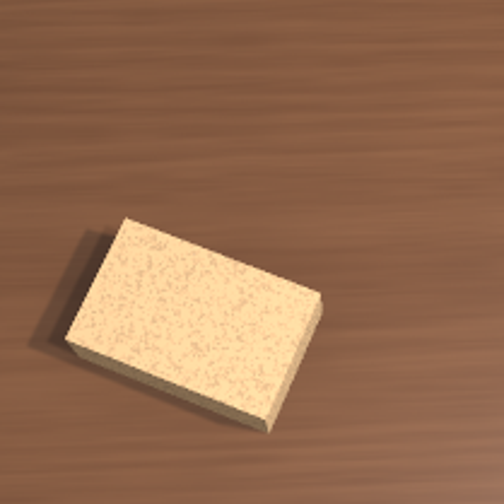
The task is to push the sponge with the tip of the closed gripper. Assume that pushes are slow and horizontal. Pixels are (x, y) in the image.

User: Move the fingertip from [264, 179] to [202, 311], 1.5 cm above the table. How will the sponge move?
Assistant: It slides along with almost no turn.
